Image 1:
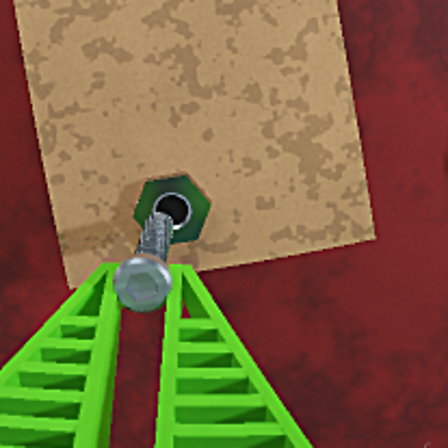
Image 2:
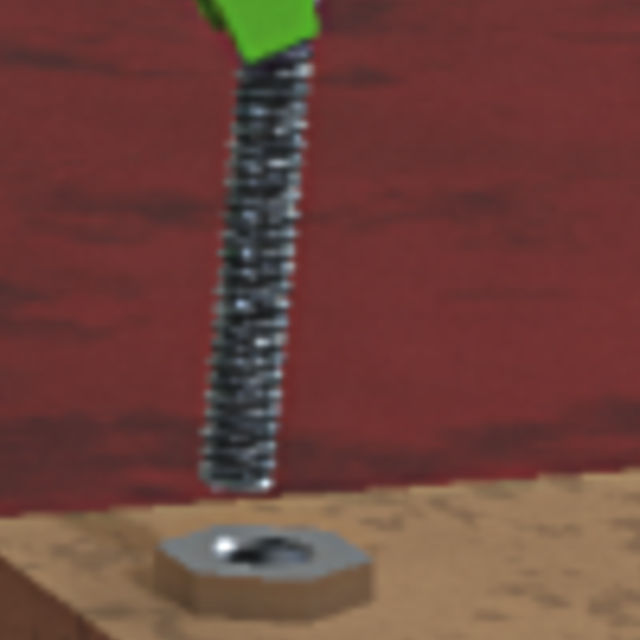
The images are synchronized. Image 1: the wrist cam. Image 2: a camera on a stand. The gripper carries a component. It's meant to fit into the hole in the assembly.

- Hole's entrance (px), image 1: (172, 211)
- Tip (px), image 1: (159, 225)
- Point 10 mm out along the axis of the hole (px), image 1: (169, 226)
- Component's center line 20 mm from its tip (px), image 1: (151, 253)
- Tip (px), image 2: (235, 483)
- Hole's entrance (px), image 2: (264, 551)
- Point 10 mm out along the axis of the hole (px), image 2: (270, 398)
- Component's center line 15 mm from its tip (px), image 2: (256, 254)
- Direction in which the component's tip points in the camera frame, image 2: [-0.09, 0.99, 0.10]
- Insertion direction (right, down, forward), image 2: [-0.04, 0.99, 0.11]
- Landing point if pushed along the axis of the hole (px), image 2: (233, 543)
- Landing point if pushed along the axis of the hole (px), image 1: (161, 219)
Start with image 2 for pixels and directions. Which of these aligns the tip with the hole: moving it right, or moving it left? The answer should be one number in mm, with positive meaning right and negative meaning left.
2
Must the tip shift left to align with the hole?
No
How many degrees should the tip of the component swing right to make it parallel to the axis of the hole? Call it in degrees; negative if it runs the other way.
3.1
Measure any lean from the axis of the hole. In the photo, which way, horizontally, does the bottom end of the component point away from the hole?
Left
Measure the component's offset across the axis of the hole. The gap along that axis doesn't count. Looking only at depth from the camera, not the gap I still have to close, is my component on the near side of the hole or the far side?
It's on the far side.
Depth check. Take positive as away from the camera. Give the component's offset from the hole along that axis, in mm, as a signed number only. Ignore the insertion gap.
+2
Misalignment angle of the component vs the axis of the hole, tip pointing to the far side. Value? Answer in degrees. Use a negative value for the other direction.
-0.9
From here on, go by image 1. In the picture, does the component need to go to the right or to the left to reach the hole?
It needs to go to the right.
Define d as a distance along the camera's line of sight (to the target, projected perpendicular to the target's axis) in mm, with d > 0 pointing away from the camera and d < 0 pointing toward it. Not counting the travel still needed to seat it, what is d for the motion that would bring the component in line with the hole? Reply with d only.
-2
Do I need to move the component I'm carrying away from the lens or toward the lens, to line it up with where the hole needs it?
I need to move it toward the lens.
